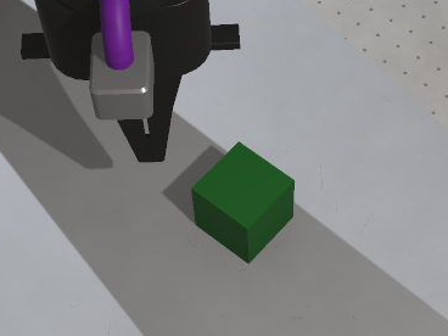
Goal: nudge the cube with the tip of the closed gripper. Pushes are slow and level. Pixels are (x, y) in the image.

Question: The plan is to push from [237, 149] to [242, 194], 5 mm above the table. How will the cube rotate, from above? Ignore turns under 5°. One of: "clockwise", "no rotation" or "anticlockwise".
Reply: no rotation
